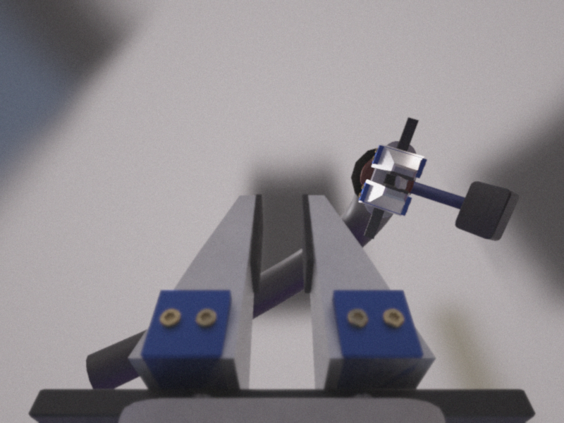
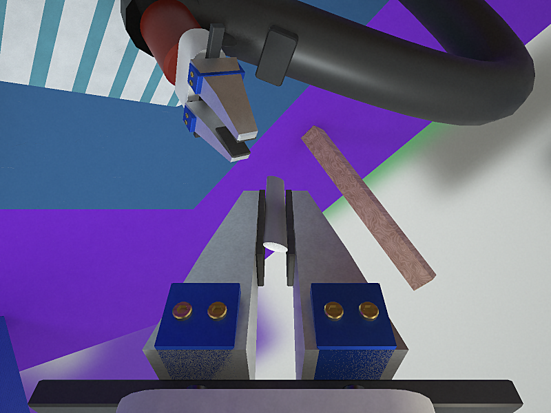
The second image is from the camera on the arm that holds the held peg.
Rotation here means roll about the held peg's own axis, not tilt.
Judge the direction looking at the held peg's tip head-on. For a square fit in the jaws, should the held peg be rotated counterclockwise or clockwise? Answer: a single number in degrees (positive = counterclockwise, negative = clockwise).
-19
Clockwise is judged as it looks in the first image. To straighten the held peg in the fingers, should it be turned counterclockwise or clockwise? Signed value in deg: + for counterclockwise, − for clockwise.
-19
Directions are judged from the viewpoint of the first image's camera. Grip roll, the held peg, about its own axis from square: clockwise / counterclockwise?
Counterclockwise
